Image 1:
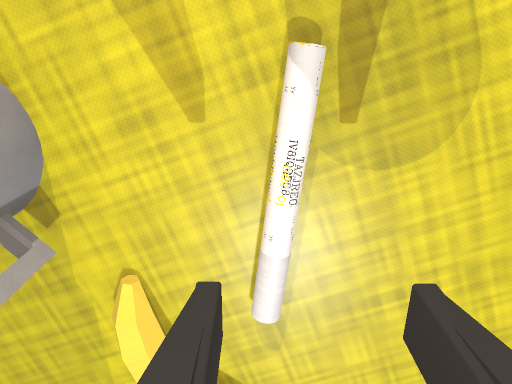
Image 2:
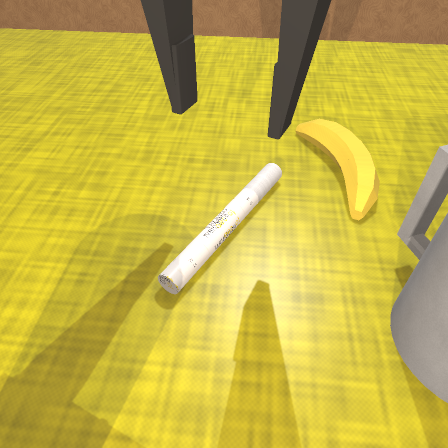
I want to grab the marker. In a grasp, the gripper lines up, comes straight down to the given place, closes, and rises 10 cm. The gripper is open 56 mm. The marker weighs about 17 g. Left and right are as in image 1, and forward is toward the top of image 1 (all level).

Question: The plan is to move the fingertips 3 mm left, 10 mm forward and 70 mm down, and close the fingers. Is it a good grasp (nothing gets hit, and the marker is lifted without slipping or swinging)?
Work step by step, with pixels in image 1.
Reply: Open fingertips: (228, 198) and (346, 199)
Their height above the table: 14 mm
Way in: clear.
The fingers overlap it by 2 mm from their tips.
They meet a corner or a slope.
That's too steep for friction to hold.
Answer: No.
